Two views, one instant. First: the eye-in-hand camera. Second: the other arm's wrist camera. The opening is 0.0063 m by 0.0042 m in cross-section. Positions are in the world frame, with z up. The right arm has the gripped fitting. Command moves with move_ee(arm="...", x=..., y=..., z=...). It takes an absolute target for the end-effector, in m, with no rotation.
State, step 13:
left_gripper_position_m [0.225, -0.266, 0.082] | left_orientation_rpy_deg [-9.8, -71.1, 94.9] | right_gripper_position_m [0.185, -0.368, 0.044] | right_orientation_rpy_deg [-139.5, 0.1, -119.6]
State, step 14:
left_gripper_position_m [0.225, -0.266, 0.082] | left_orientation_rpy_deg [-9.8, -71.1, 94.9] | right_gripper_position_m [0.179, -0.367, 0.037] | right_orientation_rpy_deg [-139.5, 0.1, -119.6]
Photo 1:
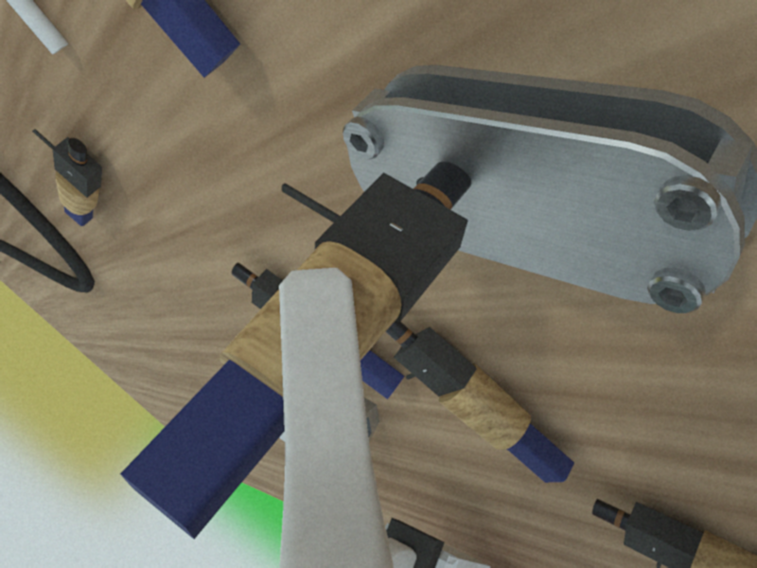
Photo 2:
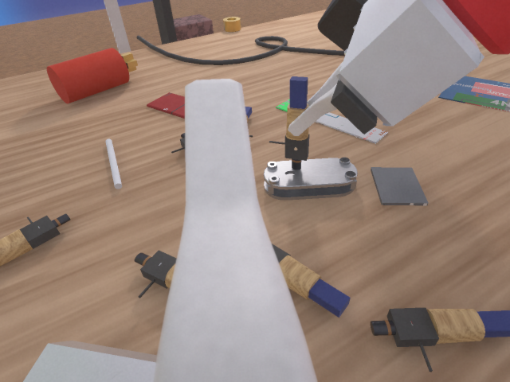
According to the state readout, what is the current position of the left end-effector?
[0.225, -0.266, 0.082]
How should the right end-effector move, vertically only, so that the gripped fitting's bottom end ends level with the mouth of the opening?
move_ee(arm="right", x=0.179, y=-0.367, z=0.037)
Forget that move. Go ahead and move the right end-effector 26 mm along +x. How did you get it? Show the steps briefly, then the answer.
Now at [0.179, -0.367, 0.037]
Move by [0.026, 0.000, 0.000]
x: 0.179 + 0.026 = 0.205
y: -0.367 + 0.000 = -0.367
z: 0.037 + 0.000 = 0.037
Final answer: move_ee(arm="right", x=0.205, y=-0.367, z=0.037)
